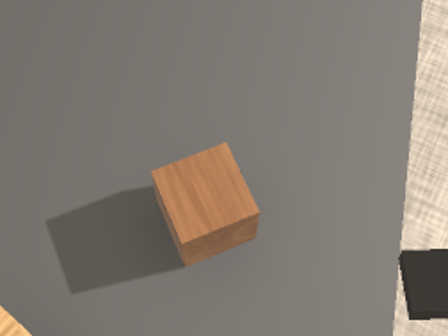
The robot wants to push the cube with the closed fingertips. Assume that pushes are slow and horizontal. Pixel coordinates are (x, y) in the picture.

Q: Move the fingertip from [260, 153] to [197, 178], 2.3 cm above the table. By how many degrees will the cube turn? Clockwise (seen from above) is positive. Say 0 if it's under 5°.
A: -47
